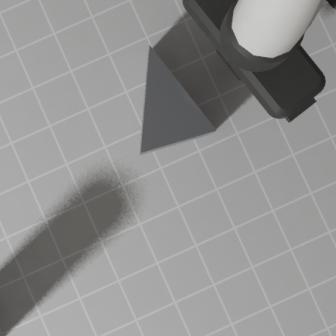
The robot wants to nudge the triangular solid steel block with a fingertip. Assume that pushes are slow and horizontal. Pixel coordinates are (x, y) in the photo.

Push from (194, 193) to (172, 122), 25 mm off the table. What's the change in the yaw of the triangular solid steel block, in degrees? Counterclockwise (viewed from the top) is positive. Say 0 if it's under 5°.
0
